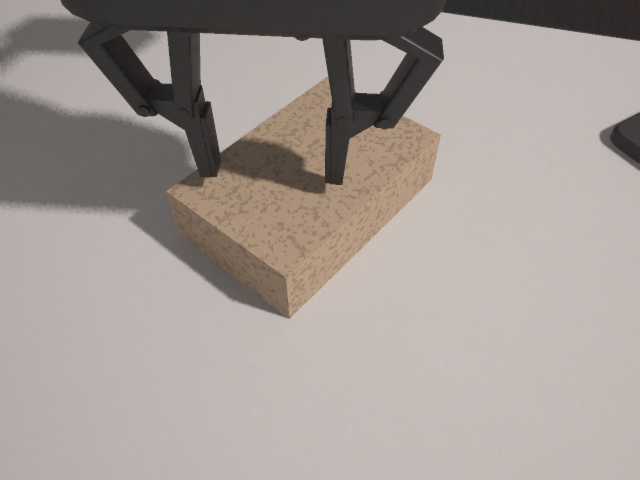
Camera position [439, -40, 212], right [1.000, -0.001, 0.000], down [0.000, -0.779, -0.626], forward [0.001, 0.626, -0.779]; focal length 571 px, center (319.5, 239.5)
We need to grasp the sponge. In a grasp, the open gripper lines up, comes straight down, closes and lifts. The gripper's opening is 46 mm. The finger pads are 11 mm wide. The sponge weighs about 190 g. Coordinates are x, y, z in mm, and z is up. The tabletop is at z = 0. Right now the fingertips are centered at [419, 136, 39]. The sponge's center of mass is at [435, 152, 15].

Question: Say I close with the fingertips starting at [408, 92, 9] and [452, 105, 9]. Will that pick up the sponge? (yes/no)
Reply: no
